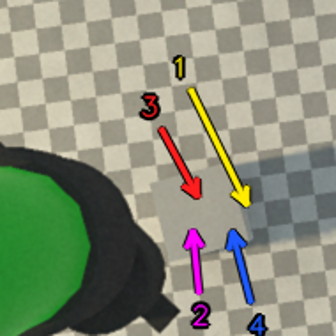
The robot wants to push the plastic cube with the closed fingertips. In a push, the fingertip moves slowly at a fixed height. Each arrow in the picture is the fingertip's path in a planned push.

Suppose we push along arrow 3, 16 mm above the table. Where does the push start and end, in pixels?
From (161, 129) to (197, 195)

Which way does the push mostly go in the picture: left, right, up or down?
down

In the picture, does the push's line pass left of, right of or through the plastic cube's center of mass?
Through it

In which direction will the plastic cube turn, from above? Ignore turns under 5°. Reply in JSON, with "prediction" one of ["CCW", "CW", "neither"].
{"prediction": "neither"}
